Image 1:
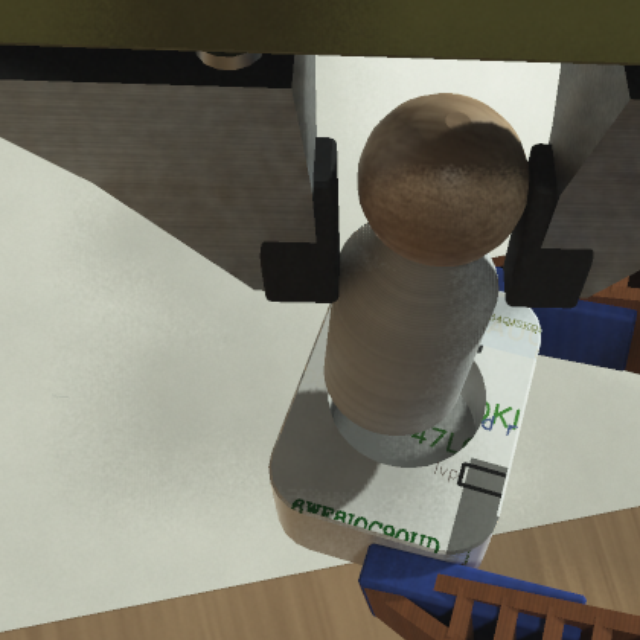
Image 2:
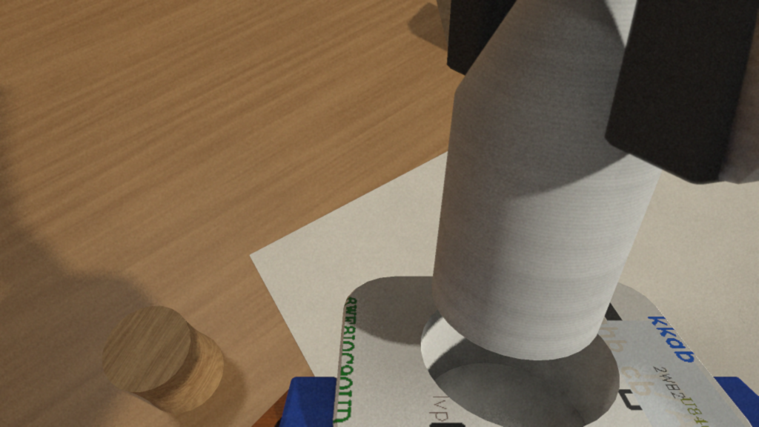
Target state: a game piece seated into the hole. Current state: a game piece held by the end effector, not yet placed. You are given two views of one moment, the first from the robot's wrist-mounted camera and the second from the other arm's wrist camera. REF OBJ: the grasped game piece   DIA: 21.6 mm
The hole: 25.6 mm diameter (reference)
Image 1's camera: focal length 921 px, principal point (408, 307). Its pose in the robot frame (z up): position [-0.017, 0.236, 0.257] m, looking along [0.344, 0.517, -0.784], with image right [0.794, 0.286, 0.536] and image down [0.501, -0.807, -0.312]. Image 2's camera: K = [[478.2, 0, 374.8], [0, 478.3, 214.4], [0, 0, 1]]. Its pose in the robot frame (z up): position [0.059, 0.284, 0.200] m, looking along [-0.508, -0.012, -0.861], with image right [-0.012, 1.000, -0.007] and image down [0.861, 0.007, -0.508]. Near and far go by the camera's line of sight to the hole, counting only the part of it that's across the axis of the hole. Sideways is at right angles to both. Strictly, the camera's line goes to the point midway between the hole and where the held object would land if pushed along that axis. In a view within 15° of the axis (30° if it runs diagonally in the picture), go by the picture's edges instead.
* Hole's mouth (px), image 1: (407, 393)
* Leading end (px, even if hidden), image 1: (393, 373)
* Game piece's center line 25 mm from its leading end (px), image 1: (416, 285)
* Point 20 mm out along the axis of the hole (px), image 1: (414, 330)
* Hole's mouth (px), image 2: (515, 350)
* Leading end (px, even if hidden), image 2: (512, 297)
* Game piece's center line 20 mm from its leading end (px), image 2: (546, 162)
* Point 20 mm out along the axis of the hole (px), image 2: (540, 220)
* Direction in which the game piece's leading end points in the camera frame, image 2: [-0.03, 0.84, 0.54]
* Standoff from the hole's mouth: 6.9 mm
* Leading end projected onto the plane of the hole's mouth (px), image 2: (506, 337)
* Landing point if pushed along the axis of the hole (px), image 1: (391, 393)
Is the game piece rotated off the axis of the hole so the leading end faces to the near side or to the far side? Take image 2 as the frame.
Far side
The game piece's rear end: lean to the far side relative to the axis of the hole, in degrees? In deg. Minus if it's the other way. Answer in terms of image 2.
-4
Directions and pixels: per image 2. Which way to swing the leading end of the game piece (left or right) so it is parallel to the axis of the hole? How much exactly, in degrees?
Right, 3 degrees
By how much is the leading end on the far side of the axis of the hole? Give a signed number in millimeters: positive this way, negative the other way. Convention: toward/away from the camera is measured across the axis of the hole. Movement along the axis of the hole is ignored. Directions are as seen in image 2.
2.0
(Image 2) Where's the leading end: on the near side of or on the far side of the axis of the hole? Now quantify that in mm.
Far side, 2.0 mm
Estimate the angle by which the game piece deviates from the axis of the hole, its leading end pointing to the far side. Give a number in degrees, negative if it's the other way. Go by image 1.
-1
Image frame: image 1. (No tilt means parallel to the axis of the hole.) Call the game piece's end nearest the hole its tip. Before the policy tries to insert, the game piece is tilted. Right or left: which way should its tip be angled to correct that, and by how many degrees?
Right, 5 degrees
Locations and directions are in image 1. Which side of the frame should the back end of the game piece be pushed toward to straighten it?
Left
